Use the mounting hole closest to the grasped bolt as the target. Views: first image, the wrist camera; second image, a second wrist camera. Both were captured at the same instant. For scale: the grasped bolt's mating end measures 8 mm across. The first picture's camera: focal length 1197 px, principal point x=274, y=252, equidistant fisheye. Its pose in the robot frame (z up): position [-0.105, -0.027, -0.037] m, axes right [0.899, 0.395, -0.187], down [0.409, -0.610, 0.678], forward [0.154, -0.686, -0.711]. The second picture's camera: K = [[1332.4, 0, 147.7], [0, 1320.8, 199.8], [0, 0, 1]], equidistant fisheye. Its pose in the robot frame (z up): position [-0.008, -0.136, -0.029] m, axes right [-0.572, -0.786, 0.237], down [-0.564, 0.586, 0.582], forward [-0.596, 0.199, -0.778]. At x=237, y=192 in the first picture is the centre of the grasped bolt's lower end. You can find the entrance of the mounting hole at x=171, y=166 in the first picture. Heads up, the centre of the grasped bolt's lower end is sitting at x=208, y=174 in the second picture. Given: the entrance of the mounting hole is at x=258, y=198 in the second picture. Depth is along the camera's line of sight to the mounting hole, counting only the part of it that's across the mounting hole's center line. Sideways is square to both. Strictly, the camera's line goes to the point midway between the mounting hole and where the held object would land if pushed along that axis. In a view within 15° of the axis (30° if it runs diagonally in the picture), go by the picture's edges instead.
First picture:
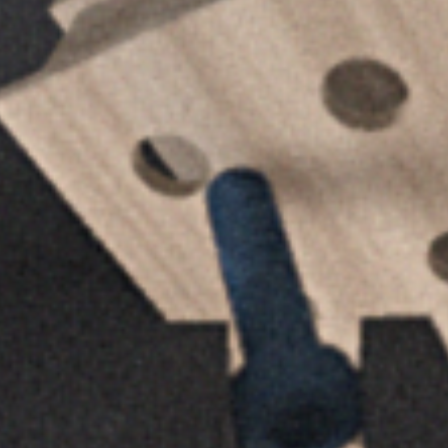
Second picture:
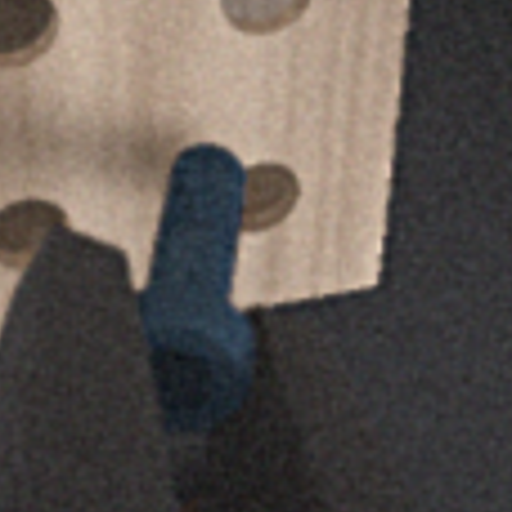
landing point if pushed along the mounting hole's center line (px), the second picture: x=204, y=166
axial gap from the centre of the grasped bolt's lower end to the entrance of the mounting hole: 1.5 mm

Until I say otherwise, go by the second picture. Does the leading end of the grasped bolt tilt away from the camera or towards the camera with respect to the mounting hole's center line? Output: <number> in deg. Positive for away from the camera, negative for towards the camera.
+16

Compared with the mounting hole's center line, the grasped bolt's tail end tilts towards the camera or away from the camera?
towards
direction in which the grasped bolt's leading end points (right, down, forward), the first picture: [-0.19, -0.64, 0.75]

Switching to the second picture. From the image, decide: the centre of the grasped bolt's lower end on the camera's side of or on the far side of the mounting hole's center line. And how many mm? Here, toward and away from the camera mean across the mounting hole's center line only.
camera's side, 7.2 mm
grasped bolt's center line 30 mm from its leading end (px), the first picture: x=291, y=384
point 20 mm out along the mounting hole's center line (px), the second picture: x=321, y=319
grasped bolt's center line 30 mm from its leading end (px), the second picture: x=179, y=341
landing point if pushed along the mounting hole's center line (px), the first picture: x=240, y=184

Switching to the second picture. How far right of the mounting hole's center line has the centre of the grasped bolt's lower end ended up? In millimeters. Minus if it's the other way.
-3.6
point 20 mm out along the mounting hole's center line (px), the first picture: x=121, y=289

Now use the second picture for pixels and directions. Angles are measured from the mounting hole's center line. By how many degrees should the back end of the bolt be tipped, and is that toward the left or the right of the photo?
15°, toward the right.

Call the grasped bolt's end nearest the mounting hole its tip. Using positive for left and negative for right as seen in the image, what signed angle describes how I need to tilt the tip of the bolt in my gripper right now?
15°
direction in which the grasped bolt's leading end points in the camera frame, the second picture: [0.12, -0.48, 0.87]
